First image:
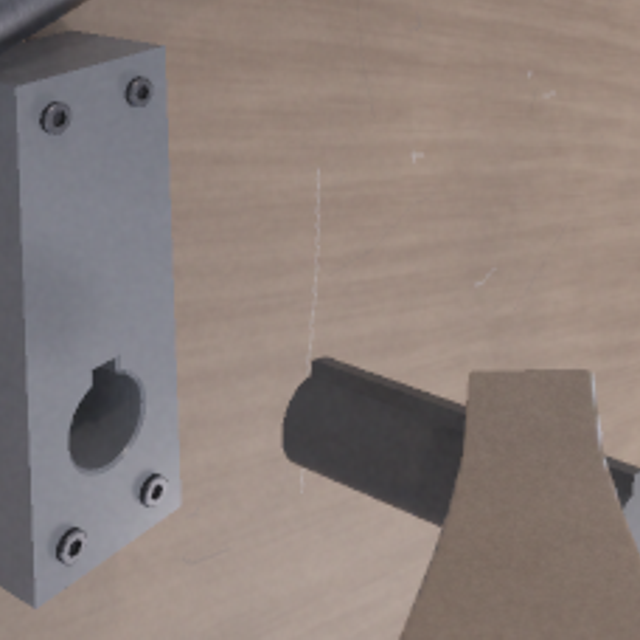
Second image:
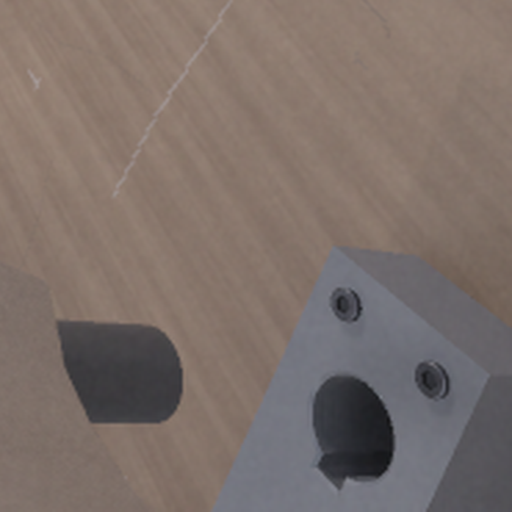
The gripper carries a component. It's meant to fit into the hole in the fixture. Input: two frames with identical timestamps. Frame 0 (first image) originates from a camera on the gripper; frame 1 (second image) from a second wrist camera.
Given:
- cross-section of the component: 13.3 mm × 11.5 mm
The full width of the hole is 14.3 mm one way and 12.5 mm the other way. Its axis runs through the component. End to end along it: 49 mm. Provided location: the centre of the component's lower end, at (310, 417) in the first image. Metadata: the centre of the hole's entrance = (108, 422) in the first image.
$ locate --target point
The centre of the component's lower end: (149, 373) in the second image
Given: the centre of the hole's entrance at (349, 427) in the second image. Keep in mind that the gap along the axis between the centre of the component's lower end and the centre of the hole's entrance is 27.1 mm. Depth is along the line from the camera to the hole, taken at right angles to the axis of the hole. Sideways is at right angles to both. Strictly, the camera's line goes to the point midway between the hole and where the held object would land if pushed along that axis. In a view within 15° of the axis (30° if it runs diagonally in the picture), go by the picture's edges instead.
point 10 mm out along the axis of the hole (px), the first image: (155, 444)
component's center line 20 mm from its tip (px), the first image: (428, 464)
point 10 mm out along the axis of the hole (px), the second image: (305, 427)
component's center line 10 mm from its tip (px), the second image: (98, 371)
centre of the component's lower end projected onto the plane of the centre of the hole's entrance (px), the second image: (273, 376)
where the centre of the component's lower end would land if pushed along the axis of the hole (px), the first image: (176, 363)

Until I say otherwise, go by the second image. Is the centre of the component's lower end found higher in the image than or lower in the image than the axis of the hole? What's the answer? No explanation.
higher

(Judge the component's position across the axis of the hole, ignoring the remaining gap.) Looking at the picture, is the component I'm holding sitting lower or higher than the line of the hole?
higher

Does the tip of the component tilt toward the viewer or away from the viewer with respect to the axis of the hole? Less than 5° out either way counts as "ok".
ok

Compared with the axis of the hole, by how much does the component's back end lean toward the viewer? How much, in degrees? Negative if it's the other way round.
0

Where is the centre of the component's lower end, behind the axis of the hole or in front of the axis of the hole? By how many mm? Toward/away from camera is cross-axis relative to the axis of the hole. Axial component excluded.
behind, 11.2 mm

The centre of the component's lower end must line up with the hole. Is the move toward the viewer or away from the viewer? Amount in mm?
toward, 11.2 mm

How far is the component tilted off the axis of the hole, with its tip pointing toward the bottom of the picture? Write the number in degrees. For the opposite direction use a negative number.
0

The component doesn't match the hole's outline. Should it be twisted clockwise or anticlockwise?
anticlockwise

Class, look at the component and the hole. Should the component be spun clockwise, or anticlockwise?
anticlockwise
